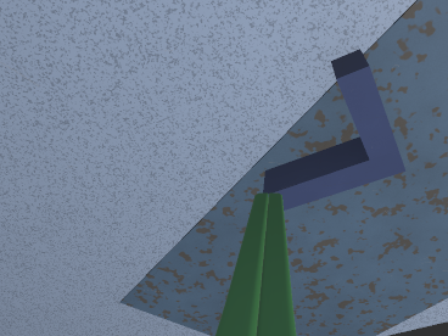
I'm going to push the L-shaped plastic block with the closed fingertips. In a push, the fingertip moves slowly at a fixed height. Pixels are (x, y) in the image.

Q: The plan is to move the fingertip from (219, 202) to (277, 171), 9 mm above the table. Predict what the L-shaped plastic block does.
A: It slides along with almost no turn.
